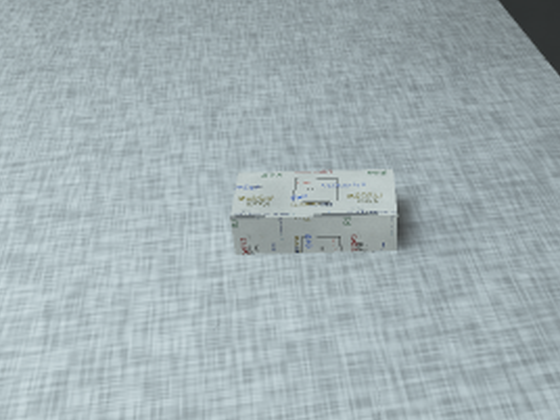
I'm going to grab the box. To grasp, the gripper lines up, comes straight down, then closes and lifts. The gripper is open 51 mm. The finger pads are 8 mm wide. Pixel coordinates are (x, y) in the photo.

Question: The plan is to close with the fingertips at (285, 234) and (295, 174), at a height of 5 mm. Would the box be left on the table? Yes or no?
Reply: Yes
